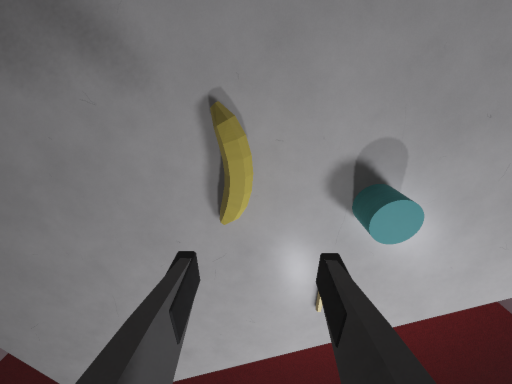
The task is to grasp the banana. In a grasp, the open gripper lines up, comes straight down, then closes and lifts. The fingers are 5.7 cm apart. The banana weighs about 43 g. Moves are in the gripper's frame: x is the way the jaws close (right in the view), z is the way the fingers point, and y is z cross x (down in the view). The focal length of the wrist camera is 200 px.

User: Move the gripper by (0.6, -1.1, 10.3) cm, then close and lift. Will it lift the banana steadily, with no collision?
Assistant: No
